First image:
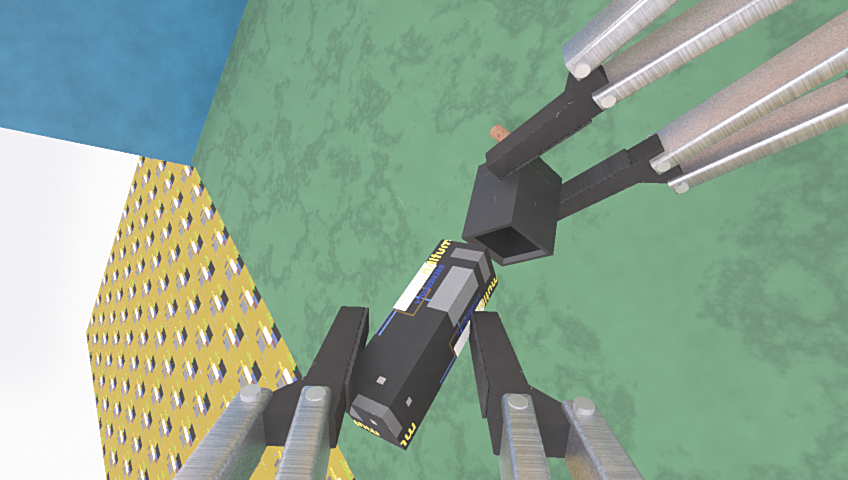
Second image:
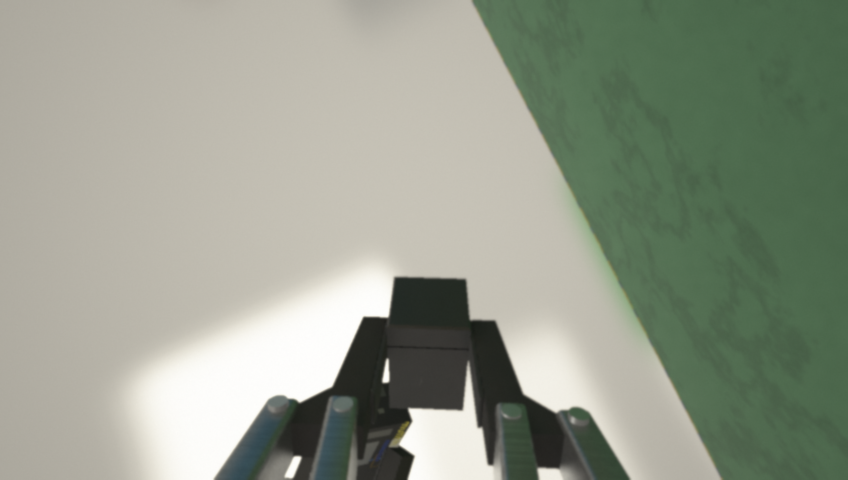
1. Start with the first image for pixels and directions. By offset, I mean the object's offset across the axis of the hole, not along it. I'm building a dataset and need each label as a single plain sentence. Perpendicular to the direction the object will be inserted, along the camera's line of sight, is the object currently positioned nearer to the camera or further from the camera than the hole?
It is positioned nearer to the camera.
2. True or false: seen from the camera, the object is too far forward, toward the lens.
True
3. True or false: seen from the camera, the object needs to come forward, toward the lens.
False
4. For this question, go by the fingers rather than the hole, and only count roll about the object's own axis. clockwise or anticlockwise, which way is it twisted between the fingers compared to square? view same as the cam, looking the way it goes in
anticlockwise
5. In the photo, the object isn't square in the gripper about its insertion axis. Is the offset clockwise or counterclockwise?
Counterclockwise
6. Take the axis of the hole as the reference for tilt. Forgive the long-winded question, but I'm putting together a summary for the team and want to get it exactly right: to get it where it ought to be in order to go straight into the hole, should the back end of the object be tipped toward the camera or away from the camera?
Away
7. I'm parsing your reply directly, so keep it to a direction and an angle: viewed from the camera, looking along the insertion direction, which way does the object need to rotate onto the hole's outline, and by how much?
counterclockwise 24°
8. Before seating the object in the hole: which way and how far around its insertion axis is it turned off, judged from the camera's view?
clockwise 24°
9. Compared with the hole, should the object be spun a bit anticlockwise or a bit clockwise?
anticlockwise
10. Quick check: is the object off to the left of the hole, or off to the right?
It's off to the left.
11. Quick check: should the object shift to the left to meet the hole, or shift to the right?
It should shift to the right.
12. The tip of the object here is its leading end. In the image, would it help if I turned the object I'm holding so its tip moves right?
No
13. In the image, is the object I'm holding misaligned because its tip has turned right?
Yes
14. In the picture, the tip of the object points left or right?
right
